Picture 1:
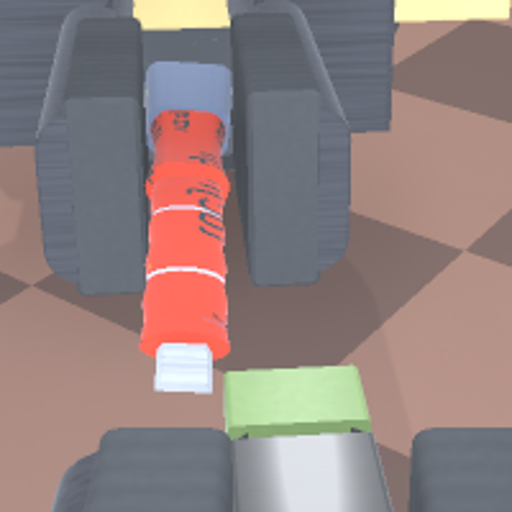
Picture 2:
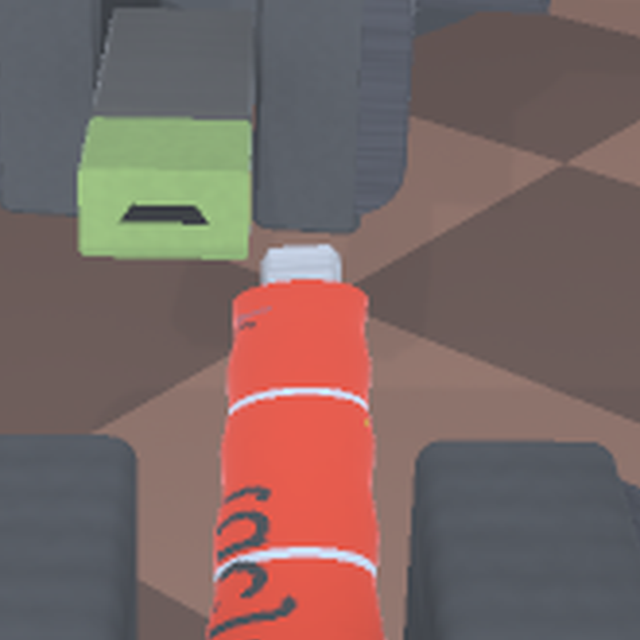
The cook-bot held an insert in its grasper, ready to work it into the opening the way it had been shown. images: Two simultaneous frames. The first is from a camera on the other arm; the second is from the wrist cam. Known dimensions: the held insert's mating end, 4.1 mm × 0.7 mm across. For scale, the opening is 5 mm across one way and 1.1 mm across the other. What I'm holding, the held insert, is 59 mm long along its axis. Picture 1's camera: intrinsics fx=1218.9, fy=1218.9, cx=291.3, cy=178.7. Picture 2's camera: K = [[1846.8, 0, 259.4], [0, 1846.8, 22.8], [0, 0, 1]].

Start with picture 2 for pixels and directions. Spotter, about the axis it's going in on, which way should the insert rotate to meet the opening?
Clockwise
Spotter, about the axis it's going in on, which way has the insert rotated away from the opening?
Counterclockwise
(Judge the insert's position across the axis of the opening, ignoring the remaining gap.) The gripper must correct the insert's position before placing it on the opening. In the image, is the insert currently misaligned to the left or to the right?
To the right
